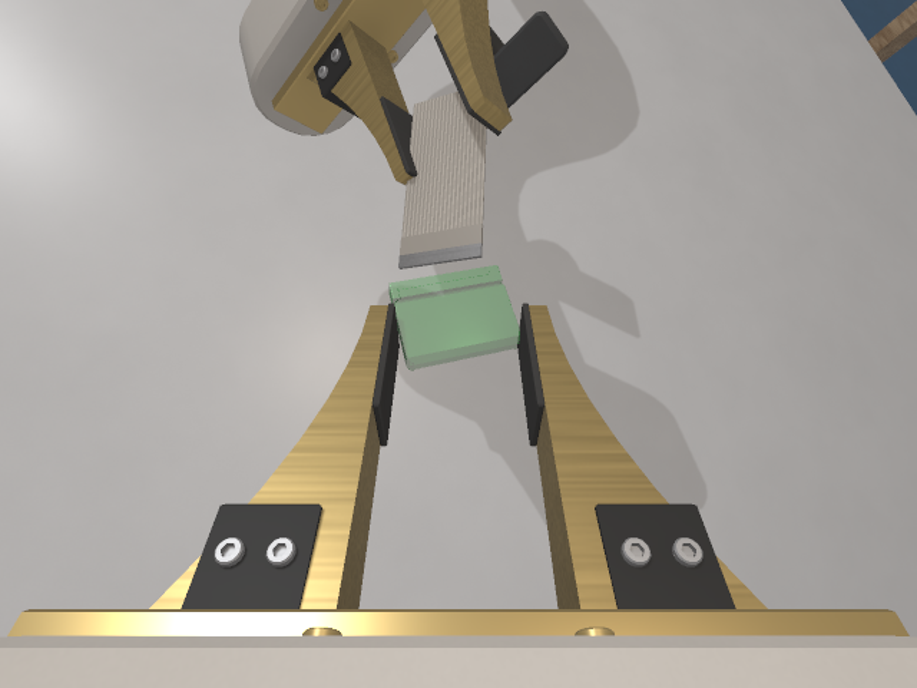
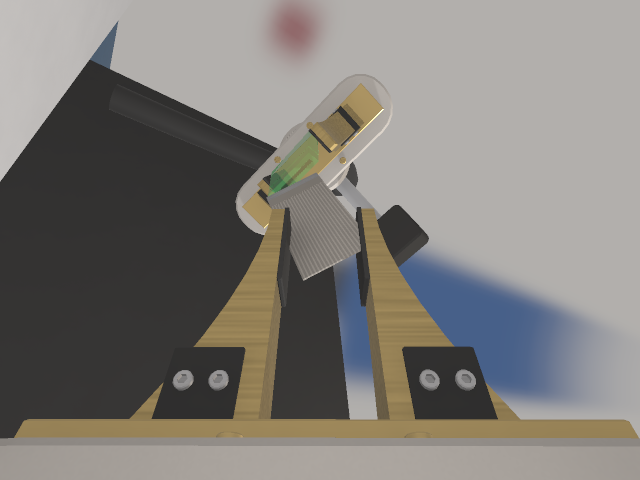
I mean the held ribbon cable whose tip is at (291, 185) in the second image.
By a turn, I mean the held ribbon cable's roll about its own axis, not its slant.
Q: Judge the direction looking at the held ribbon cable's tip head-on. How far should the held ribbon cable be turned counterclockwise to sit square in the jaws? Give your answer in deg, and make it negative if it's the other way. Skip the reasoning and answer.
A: +20
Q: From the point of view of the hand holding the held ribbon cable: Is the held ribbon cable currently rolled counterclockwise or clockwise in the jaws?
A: Counterclockwise
